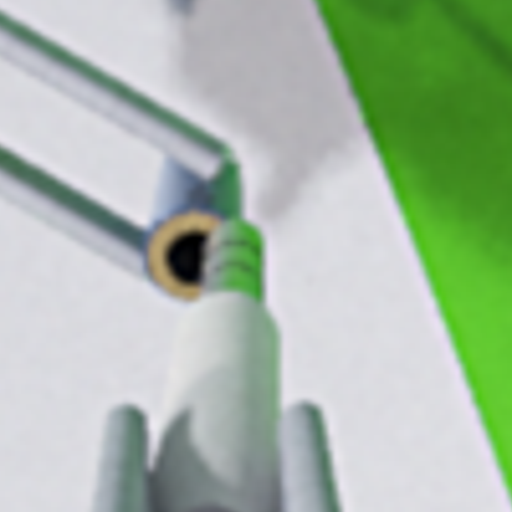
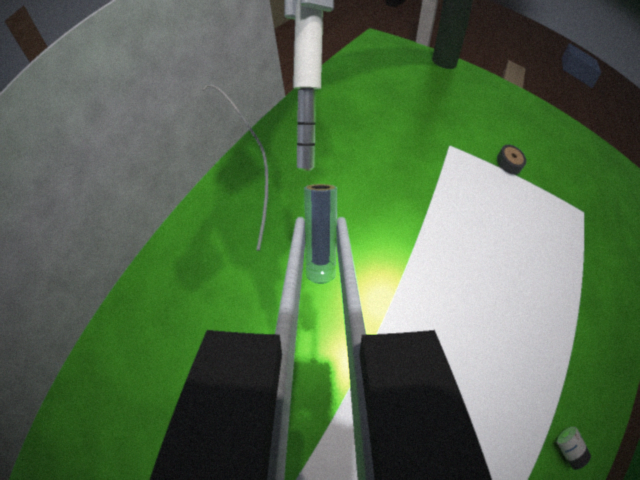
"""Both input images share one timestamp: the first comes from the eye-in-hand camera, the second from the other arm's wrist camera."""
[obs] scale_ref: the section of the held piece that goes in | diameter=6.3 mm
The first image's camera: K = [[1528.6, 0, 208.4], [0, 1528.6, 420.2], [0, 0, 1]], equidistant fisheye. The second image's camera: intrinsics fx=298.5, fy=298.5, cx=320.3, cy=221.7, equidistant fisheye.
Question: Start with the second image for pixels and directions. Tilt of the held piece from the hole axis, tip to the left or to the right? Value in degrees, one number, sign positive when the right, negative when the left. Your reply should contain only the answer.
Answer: -1
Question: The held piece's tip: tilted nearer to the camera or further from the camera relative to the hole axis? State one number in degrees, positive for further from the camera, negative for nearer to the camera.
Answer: +1
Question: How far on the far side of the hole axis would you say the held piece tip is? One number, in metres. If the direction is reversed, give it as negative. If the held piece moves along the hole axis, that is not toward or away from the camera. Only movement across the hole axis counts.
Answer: +0.003
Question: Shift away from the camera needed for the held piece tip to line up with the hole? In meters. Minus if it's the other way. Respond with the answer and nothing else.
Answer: -0.003
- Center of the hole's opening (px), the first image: (194, 258)
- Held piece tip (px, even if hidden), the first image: (237, 243)
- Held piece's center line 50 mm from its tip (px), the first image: (220, 432)
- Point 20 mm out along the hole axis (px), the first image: (189, 316)
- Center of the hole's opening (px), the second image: (320, 187)
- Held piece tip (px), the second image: (305, 169)
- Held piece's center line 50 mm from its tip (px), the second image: (308, 35)
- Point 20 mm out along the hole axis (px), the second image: (320, 132)
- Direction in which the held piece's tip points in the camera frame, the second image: [-0.03, 0.94, 0.34]
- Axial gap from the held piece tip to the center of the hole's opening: 0.006 m
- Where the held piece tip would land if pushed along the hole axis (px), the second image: (305, 185)
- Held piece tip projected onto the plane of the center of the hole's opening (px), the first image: (237, 228)
